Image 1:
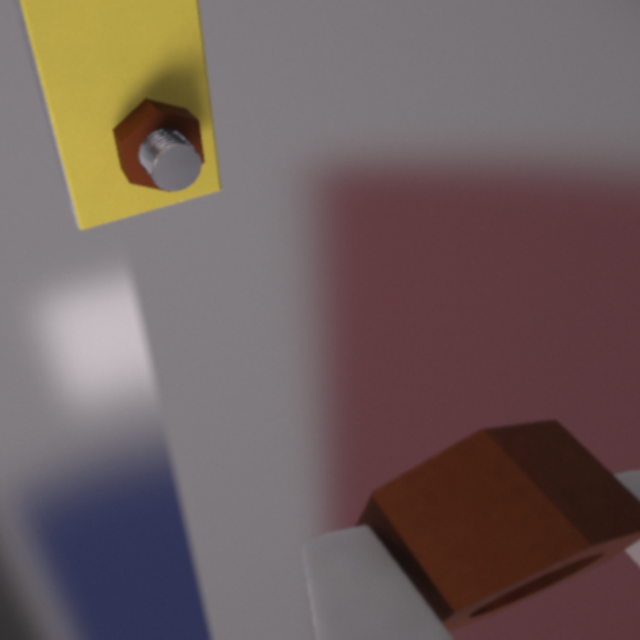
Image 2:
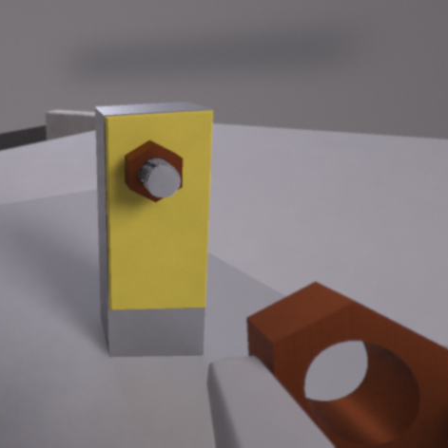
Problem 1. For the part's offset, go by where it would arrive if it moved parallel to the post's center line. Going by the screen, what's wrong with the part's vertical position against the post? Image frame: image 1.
It's high

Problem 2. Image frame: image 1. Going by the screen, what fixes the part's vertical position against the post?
Bring it lower

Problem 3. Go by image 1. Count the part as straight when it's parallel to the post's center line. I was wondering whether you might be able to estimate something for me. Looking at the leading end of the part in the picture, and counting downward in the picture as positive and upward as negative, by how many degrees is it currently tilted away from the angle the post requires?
-13°

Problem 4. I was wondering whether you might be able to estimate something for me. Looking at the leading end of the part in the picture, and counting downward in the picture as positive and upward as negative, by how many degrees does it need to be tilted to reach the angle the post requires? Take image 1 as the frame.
+13°

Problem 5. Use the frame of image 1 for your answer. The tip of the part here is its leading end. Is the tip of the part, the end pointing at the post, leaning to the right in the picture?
No

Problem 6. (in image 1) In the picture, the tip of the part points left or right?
left
